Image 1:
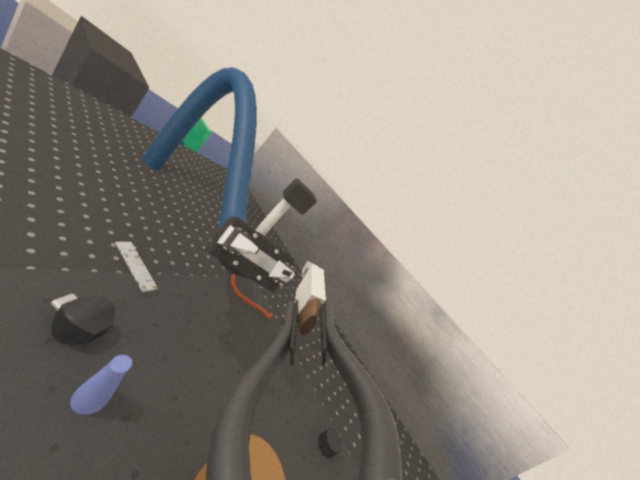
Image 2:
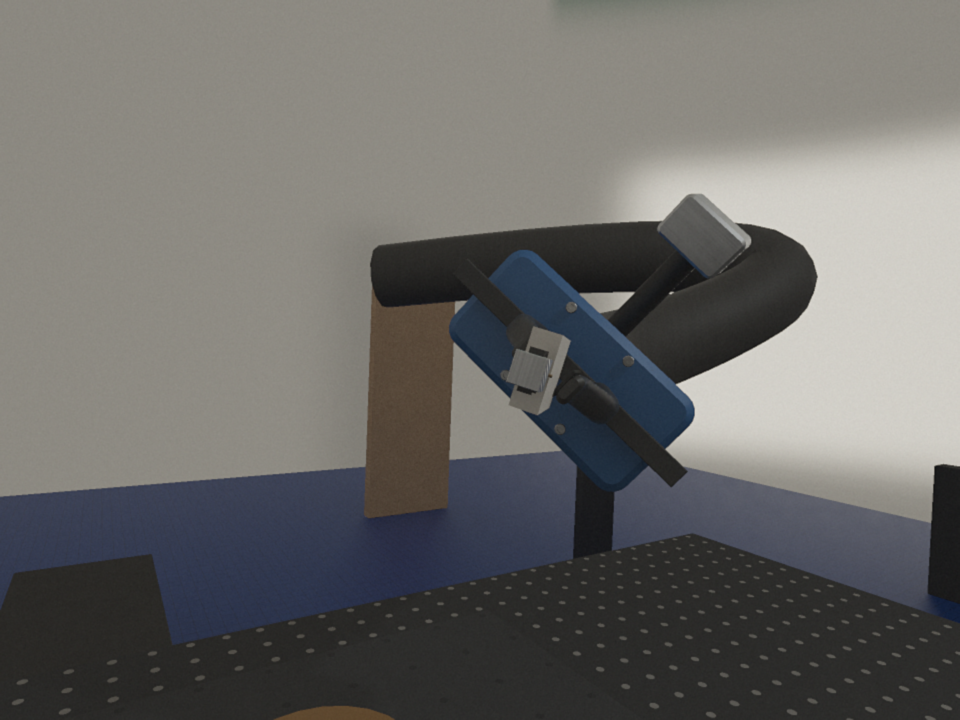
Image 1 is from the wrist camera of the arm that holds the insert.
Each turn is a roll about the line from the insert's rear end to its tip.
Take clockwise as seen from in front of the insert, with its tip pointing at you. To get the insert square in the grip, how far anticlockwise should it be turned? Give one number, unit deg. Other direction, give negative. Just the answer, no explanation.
-26.7

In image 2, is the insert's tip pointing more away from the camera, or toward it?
Toward
